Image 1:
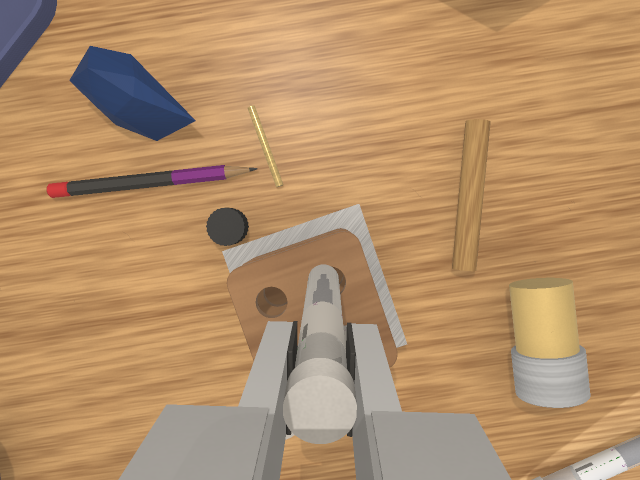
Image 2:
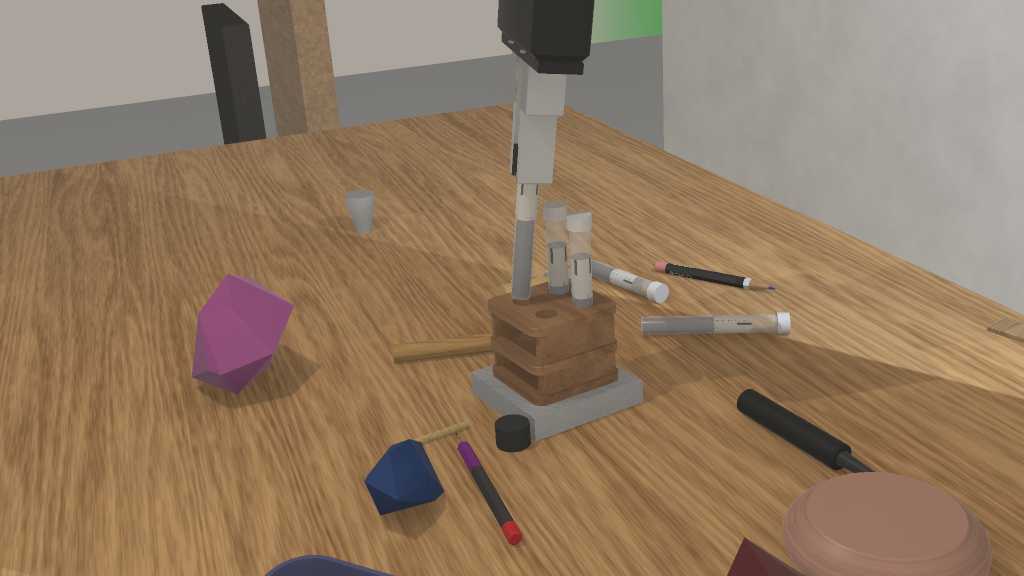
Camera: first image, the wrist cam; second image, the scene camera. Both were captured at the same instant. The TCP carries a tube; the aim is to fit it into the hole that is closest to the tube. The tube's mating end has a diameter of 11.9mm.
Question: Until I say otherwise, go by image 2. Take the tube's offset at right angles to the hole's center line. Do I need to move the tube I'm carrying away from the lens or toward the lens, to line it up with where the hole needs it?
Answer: I need to move it away from the lens.
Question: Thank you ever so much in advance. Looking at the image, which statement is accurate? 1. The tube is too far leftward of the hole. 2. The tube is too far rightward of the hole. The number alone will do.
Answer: 1
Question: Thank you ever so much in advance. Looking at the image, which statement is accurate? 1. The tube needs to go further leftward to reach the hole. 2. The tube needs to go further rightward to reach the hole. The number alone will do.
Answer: 2
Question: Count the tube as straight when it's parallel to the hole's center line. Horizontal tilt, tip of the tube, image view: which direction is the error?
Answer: Left
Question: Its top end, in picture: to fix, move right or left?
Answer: left
